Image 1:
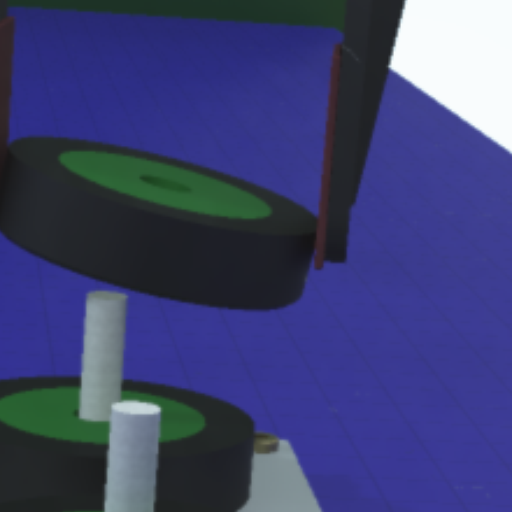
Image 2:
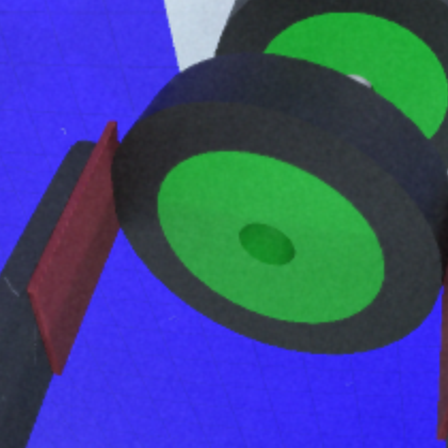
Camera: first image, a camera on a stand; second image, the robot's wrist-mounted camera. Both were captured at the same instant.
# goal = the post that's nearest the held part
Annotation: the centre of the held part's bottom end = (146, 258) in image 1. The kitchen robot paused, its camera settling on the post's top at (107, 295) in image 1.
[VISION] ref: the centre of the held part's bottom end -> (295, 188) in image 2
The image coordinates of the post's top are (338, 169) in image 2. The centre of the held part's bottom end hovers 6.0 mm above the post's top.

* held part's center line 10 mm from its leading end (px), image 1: (164, 190)
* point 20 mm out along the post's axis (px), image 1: (116, 156)
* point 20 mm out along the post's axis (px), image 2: (320, 278)
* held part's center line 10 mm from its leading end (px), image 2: (269, 239)
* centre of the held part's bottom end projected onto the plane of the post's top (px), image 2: (301, 158)
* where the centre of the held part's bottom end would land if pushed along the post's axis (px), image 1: (143, 300)

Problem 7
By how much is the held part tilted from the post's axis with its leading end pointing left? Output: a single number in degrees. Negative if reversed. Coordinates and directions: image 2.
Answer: -10

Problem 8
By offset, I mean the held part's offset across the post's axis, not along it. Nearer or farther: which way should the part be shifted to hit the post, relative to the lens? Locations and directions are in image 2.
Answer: Farther

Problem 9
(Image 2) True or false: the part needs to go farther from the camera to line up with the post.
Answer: True

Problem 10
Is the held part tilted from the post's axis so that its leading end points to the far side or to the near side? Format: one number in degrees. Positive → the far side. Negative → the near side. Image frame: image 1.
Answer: 1
